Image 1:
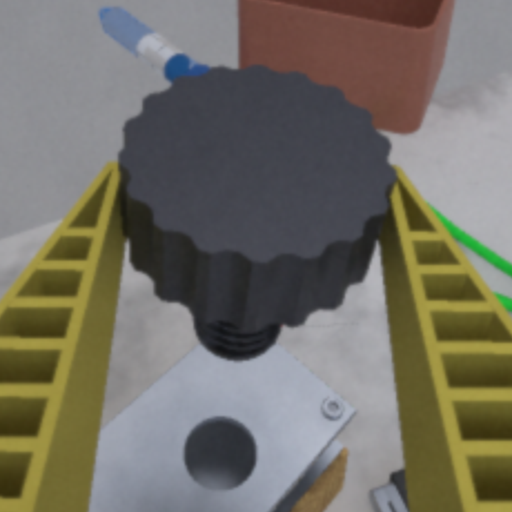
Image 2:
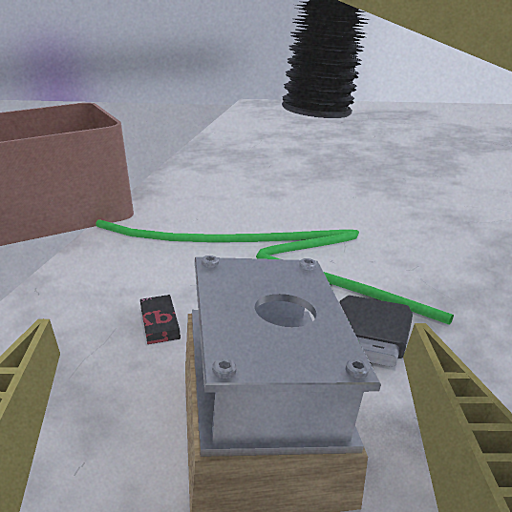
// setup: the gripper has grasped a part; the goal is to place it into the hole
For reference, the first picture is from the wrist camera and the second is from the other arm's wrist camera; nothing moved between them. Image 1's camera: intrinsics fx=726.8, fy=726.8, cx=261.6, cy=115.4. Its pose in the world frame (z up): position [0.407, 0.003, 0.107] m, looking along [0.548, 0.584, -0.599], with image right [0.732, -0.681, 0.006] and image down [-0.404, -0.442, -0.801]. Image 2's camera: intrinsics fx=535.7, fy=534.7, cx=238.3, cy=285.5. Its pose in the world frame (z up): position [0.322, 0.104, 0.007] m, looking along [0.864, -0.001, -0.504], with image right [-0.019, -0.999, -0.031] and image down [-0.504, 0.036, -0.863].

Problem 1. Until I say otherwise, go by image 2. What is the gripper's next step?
It's lined up and straight, so push it straight in.
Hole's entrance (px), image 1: [220, 452]
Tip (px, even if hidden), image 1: [236, 322]
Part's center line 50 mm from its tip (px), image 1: [257, 164]
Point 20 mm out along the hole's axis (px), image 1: [224, 418]
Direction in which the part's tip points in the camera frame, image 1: [-0.09, 0.75, 0.66]
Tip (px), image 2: [316, 110]
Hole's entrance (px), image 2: [285, 309]
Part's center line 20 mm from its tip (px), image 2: [328, 30]
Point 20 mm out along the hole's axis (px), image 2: [293, 256]
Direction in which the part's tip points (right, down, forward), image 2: [-0.09, 0.87, 0.49]
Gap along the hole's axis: 64.9 mm
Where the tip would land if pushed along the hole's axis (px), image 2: [285, 309]
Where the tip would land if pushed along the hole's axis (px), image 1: [220, 452]
